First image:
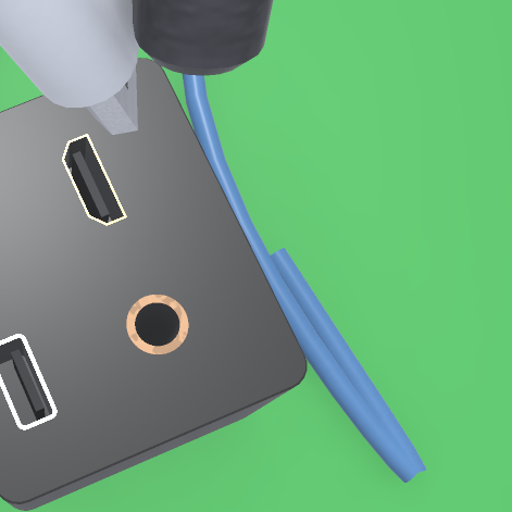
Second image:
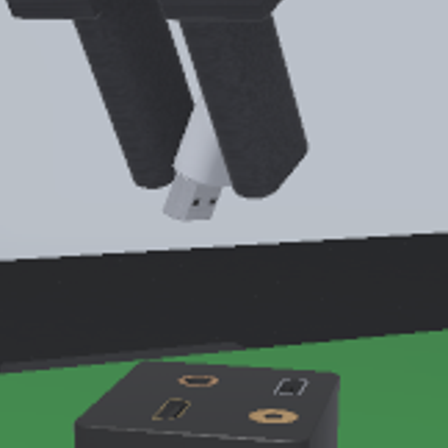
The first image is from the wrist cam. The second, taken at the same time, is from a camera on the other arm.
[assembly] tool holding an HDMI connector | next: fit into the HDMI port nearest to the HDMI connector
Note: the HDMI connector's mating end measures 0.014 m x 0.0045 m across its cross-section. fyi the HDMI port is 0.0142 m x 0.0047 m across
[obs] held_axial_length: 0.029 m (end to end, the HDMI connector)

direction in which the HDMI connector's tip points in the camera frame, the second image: [-0.35, 0.85, 0.39]
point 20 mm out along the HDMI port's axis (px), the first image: (98, 115)
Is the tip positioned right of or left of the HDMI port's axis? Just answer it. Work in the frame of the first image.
right
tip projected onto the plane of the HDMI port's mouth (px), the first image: (95, 220)
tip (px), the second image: (189, 215)
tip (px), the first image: (115, 69)
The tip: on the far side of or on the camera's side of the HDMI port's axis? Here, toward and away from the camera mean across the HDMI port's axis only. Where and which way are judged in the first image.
camera's side
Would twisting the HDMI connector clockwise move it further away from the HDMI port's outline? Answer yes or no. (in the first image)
Yes
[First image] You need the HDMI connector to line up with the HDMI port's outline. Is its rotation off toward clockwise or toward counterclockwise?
It's off toward clockwise.
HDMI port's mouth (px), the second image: (173, 409)
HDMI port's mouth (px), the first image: (91, 181)
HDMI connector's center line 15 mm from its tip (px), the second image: (214, 149)
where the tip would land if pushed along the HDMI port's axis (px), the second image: (188, 402)
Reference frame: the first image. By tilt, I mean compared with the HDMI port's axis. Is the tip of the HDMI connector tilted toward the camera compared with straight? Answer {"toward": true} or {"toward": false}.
{"toward": false}
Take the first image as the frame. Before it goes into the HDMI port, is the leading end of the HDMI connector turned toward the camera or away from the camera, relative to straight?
away
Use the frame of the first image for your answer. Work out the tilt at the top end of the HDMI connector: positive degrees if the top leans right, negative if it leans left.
-21°
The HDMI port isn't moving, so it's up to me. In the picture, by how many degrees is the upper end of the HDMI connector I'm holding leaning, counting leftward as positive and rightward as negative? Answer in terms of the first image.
21°
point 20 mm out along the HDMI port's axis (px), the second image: (173, 317)
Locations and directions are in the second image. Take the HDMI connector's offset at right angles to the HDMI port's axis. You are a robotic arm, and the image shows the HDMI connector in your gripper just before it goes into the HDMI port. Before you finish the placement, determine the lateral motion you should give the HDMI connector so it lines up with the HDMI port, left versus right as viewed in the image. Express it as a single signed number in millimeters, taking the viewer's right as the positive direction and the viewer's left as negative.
-3 mm
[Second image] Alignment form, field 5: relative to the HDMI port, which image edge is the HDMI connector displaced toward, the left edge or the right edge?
Right edge
